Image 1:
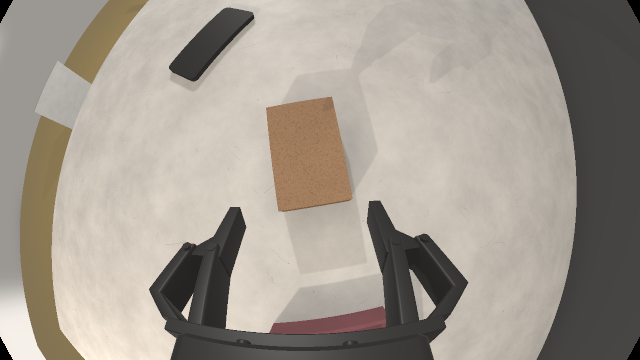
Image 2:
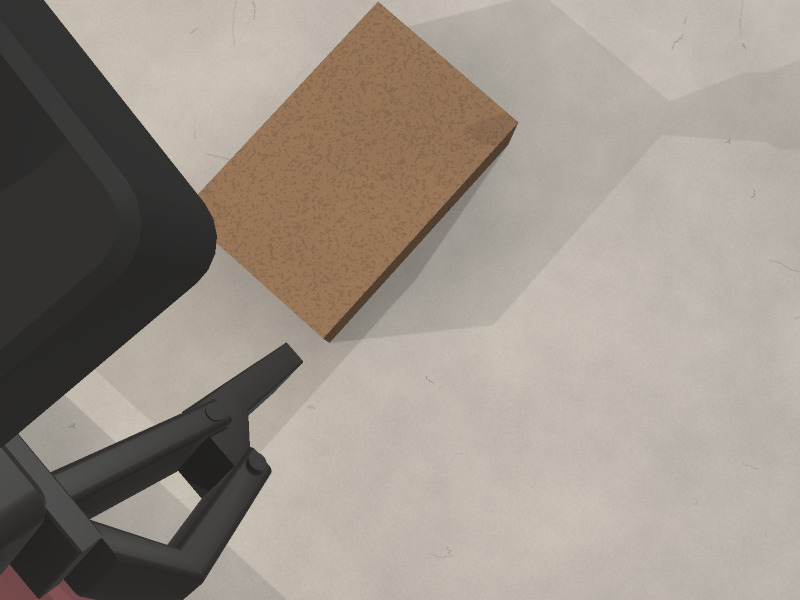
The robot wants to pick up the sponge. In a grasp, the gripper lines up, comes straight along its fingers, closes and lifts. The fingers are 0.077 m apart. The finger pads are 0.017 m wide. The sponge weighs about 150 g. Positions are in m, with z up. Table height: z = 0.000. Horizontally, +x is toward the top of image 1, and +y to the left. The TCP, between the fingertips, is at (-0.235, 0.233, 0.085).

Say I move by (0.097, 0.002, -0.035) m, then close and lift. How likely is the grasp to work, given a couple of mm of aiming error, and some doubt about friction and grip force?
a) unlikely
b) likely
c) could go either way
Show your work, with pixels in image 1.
Open fingertips: (262, 104) and (350, 99)
Their height above the table: 0.049 m
Way in: clear.
Between the pads: nothing. They close 0.021 m short of it.
Answer: a
